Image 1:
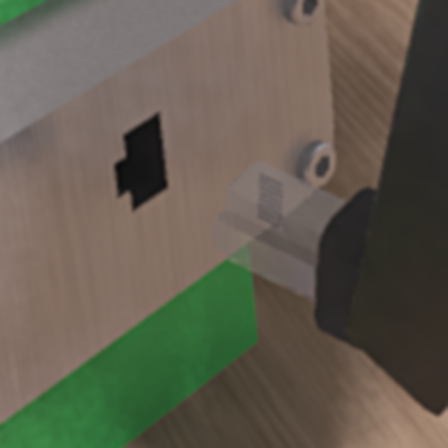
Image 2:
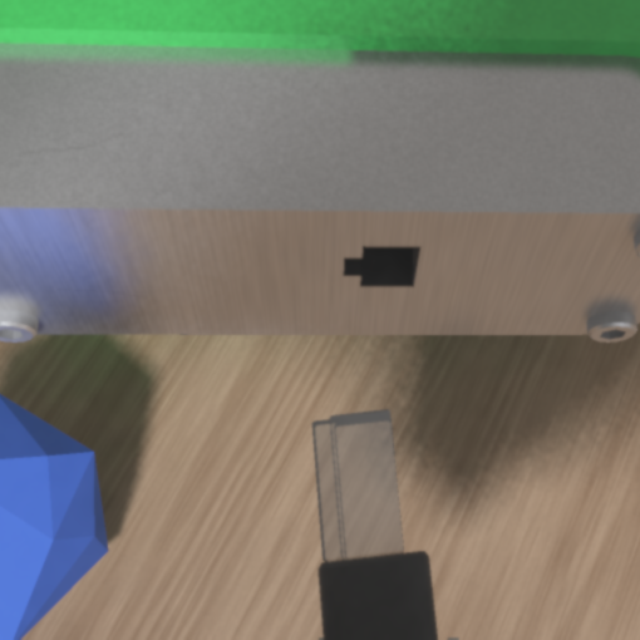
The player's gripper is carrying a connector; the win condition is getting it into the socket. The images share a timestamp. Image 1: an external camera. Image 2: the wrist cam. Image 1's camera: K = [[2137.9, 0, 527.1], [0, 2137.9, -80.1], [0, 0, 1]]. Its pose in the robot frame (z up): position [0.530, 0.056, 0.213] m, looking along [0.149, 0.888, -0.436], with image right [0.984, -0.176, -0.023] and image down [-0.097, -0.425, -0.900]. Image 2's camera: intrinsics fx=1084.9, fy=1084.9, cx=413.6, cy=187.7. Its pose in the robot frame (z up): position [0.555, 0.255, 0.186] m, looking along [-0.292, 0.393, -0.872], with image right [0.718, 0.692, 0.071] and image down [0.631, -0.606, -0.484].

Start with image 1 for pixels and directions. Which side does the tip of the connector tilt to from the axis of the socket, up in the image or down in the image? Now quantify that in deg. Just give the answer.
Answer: up, 4°
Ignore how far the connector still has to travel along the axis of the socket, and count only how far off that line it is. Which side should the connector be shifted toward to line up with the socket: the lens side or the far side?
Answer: the far side
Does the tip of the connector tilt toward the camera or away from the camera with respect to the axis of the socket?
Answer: toward
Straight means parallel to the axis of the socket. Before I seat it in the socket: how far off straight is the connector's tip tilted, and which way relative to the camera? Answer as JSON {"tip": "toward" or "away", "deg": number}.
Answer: {"tip": "toward", "deg": 11}
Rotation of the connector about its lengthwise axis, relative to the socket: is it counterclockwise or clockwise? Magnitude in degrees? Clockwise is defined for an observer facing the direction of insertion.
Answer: counterclockwise, 4°
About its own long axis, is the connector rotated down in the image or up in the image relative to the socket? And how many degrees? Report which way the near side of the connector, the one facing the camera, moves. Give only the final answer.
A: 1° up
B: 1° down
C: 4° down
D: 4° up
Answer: C
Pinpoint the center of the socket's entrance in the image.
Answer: (146, 161)
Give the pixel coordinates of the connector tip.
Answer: (240, 208)
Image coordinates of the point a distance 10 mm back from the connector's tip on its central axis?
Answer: (306, 240)
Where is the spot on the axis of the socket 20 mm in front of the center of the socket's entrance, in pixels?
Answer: (262, 207)
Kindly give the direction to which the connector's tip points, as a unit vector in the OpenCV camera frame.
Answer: [-0.87, -0.35, 0.36]
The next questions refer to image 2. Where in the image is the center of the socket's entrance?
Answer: (389, 267)
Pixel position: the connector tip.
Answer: (361, 418)
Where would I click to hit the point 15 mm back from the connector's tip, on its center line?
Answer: (374, 556)
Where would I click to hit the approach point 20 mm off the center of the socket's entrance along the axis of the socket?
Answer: (392, 425)
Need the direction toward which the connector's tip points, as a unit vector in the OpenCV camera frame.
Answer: [-0.11, -0.94, 0.31]
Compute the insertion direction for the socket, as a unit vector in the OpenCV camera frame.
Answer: [-0.03, -0.87, 0.48]
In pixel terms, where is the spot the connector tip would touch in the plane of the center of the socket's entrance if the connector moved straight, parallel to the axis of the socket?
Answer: (360, 261)
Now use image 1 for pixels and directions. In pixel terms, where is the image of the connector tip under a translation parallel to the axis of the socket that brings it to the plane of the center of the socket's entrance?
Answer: (125, 163)
